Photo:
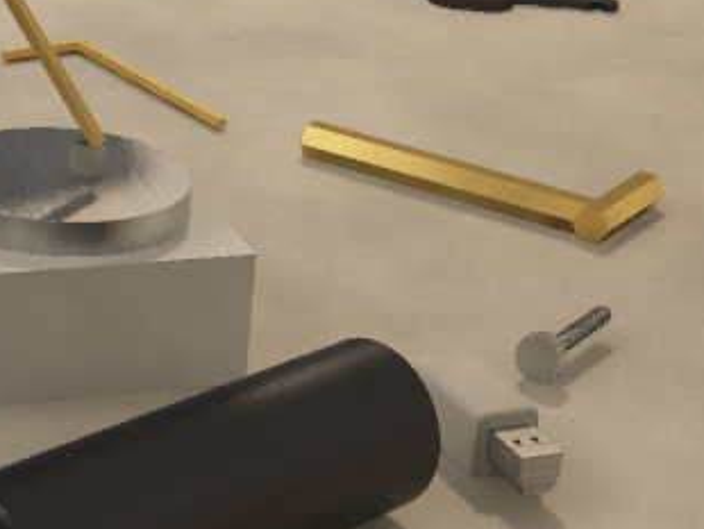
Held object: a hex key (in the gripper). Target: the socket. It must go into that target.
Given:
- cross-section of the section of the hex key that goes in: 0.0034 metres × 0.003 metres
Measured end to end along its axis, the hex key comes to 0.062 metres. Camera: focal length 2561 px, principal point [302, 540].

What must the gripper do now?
Swing the hex key's upper end 30° right and 11° away from the camera, pivoting on its tip. Move the hex key 1.6 mm left and 5.6 mm away from the camera. Then slide it straight in.
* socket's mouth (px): [89, 142]
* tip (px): [98, 142]
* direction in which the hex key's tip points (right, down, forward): [0.41, 0.69, 0.60]
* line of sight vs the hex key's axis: 63°
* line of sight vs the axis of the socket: 70°
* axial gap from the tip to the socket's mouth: 2.1 mm
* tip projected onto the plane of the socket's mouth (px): [97, 154]
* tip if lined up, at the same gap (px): [89, 131]
